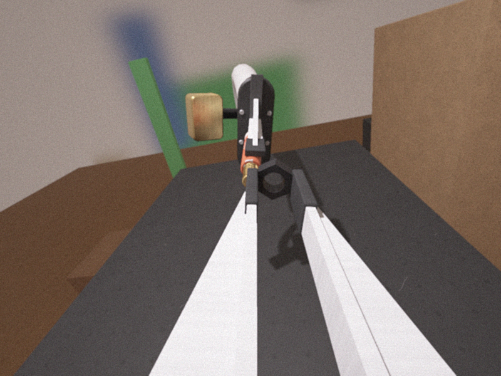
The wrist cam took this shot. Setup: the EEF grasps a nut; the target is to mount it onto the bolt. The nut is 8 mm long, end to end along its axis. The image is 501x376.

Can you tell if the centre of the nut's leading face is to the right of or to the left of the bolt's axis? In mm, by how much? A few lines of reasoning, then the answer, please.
Leading end at [274, 175], bolt at [250, 182]
Gap along the axis ≈ 20.9 mm
Pushed straight on, it lands at [271, 160]
Its miss has a component of 22.5 px to the right
Scale that way ≈ 1.7 px/mm
Offset = 22.5 / 1.7 = 13.2 mm
=> Right, 13.2 mm
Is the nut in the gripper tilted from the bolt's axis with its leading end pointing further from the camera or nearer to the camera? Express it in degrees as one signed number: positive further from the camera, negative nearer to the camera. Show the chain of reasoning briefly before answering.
Leading end at [274, 175]
10 mm back along its center line: [273, 184]
If it were straight, that would be at [275, 184]
The difference has a component of 0.3 px nearer to the camera
At about 1.95 px/mm, that's 0.3 / 1.95 = 0.2 mm
Its tail end leans asin(0.2 / 10) = 1° that way, so its leading end points further from the camera
=> 1
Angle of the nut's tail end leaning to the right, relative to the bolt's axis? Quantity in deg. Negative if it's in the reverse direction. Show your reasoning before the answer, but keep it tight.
Leading end at [274, 175]
10 mm back along its center line: [273, 184]
If it were straight, that would be at [275, 184]
The difference has a component of 2.2 px to the left
At about 2.18 px/mm, that's 2.2 / 2.18 = 1.0 mm
Its tail end leans asin(1.0 / 10) = 6° that way, so its leading end points to the right
=> -6
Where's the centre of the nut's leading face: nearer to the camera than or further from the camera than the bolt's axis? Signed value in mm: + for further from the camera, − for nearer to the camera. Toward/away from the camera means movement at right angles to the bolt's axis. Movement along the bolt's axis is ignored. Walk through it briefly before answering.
Leading end at [274, 175], bolt at [250, 182]
Gap along the axis ≈ 20.9 mm
Pushed straight on, it lands at [271, 160]
Its miss has a component of 20.0 px nearer to the camera
Scale that way ≈ 1.56 px/mm
Offset = 20.0 / 1.56 = 12.8 mm
=> -12.8
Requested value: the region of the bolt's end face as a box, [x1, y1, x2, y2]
[242, 174, 258, 189]
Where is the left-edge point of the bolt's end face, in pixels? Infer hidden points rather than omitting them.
[242, 182]
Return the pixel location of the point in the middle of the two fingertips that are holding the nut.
[273, 182]
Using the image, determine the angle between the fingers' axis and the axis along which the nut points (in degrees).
6°
